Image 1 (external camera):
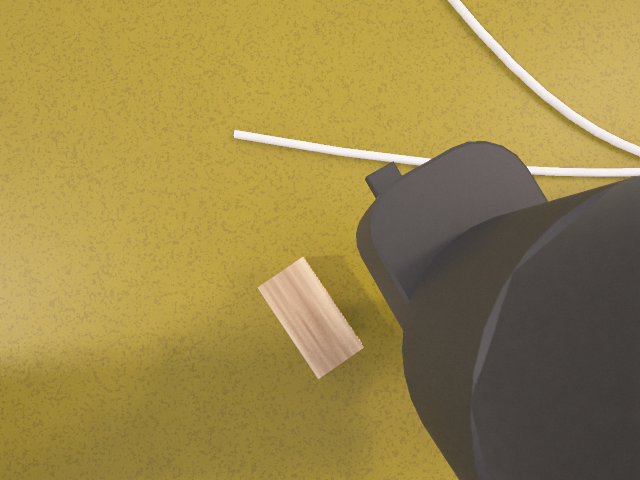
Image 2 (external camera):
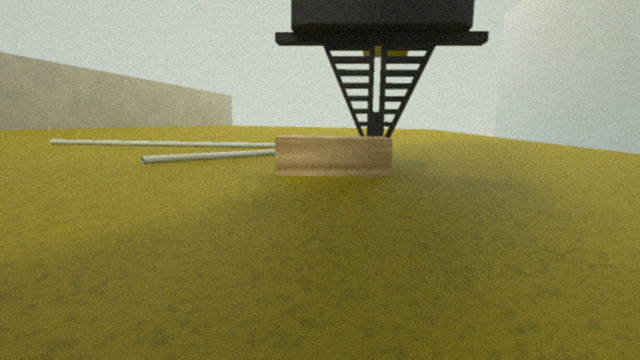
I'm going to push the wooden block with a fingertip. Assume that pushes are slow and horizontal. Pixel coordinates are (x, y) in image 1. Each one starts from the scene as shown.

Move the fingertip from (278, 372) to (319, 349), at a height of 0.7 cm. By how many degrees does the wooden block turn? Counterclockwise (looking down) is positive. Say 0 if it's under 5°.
19

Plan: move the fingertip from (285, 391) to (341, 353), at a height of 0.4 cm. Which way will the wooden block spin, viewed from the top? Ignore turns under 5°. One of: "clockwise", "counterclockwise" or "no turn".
counterclockwise

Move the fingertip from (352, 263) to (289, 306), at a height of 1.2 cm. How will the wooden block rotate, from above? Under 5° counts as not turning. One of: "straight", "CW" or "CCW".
CCW
